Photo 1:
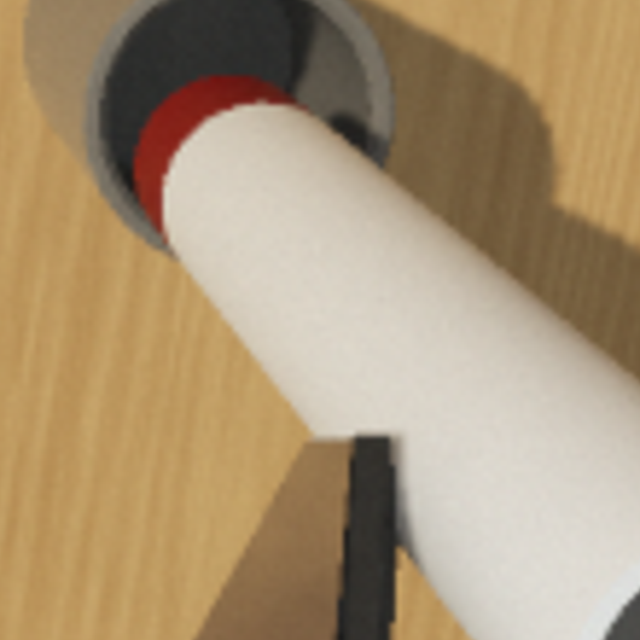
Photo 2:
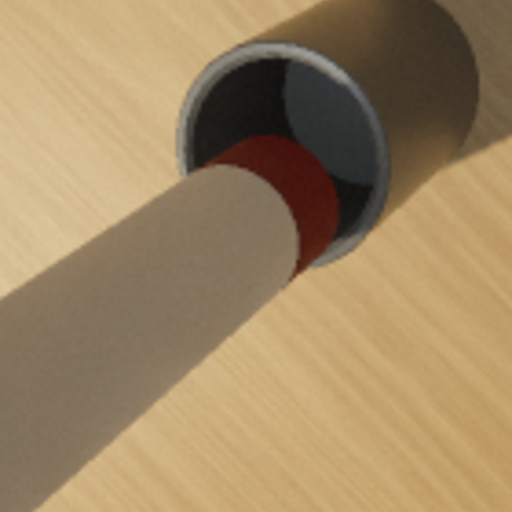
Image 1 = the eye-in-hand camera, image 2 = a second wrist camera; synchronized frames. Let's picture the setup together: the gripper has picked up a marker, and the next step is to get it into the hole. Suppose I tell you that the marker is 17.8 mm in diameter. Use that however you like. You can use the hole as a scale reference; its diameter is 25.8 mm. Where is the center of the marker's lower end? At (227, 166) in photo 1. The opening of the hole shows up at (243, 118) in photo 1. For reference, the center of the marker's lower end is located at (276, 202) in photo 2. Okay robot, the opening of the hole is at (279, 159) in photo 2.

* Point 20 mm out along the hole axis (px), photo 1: (294, 165)
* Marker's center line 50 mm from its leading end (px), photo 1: (370, 313)
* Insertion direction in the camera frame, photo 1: [-0.35, -0.33, 0.88]
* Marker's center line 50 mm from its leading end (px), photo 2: (86, 348)
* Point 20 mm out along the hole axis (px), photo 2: (214, 205)
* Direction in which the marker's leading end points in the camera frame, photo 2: [0.42, -0.46, 0.79]
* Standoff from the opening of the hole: 4.7 mm
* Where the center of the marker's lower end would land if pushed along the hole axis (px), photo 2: (290, 191)
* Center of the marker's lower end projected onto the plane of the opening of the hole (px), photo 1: (216, 155)
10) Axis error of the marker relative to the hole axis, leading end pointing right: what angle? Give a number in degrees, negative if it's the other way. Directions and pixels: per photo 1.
0.2
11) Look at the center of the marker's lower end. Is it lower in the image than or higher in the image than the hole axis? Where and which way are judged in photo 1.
Lower
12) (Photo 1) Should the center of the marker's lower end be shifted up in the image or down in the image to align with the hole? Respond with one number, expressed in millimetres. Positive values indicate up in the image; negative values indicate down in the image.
3.3
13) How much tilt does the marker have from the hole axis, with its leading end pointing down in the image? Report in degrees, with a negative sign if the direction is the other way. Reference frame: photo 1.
0.0
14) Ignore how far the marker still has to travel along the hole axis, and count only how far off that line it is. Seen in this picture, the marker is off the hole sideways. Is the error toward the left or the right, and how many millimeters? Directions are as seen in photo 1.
Toward the left, 2.8 mm
